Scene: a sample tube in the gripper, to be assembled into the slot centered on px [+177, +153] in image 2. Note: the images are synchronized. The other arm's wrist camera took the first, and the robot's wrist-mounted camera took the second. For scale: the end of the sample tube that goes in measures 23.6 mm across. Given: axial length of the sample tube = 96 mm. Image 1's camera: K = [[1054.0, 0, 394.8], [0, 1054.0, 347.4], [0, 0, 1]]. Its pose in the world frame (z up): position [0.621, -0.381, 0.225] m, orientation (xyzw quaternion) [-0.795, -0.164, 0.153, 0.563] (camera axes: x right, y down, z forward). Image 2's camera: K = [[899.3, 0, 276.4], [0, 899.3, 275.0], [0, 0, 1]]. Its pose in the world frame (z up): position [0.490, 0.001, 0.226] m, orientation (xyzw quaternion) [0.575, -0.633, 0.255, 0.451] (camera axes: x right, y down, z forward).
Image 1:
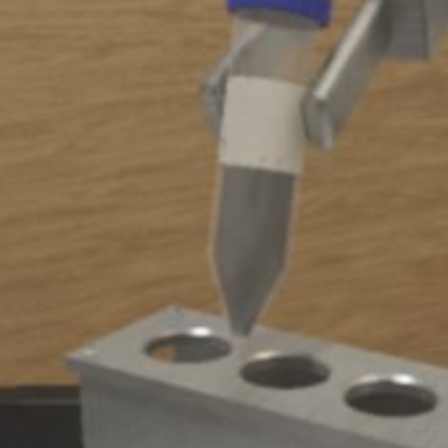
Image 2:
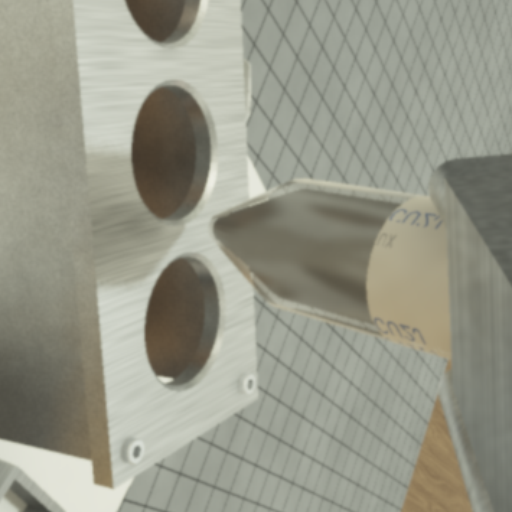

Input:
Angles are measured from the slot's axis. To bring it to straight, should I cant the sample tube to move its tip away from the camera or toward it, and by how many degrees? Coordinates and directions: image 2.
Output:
Tip toward the camera, 16°
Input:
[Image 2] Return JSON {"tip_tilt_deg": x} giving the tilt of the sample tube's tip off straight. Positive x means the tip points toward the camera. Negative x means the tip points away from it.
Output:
{"tip_tilt_deg": -16}
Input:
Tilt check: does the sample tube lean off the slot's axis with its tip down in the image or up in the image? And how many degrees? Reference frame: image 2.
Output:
Up, 5 degrees
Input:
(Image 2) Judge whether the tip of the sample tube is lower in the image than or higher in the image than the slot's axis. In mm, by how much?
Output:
Lower, 14 mm
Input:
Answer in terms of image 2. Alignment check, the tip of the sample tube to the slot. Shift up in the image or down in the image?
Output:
Up
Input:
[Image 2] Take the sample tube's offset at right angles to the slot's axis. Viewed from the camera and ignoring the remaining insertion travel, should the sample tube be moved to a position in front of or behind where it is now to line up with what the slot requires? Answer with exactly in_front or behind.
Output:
in_front
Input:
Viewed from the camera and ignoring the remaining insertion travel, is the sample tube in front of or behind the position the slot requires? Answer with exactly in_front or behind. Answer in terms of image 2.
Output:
behind
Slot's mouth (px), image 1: [285, 369]
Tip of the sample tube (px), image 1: [240, 335]
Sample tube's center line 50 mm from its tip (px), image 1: [260, 162]
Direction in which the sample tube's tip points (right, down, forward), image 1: [-0.13, 0.99, 0.10]
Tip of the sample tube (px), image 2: [220, 227]
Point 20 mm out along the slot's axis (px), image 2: [266, 155]
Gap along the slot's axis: 8 mm
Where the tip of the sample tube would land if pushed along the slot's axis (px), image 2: [186, 225]
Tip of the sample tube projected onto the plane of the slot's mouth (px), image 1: [240, 361]
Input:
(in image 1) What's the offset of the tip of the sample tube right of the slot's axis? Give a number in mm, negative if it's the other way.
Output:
-13
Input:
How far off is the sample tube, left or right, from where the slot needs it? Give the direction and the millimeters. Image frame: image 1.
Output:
13 mm left
